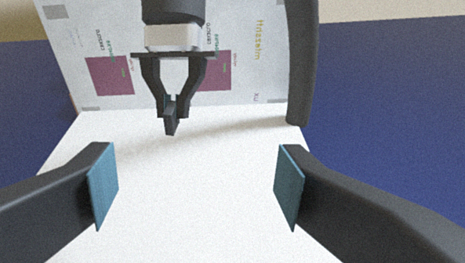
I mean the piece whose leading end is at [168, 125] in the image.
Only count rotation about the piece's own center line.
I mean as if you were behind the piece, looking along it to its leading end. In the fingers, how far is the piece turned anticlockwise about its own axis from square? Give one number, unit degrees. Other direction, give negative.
5.9
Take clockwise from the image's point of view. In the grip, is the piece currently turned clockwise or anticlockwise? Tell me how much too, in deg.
Clockwise, 5.9°
